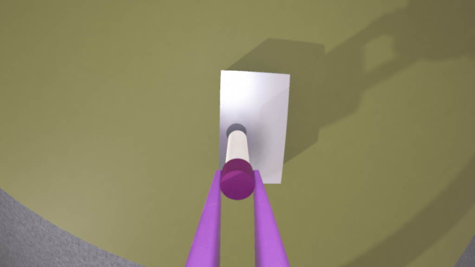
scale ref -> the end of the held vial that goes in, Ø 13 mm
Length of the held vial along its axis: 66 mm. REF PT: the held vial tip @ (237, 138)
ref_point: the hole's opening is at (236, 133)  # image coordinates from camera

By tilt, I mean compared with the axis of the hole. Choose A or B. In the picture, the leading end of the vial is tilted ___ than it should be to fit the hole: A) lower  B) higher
B
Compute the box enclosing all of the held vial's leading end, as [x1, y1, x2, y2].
[229, 130, 245, 146]
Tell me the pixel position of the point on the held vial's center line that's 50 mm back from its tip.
(237, 170)
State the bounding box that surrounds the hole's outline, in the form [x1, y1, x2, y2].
[226, 123, 246, 143]
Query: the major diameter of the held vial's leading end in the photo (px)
16 px
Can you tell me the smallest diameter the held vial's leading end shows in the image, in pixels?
15 px
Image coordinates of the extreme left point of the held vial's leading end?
(229, 138)
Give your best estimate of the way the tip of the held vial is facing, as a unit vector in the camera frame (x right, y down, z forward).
[0.00, -0.30, 0.95]
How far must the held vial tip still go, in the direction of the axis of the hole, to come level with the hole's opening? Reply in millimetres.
Unclear from nearly end-on: roughly 8 to 27 mm. A side view would help.
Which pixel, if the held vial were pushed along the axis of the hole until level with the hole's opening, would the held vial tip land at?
(236, 133)
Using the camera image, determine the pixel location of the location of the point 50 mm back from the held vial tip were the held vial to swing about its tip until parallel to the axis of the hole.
(241, 163)
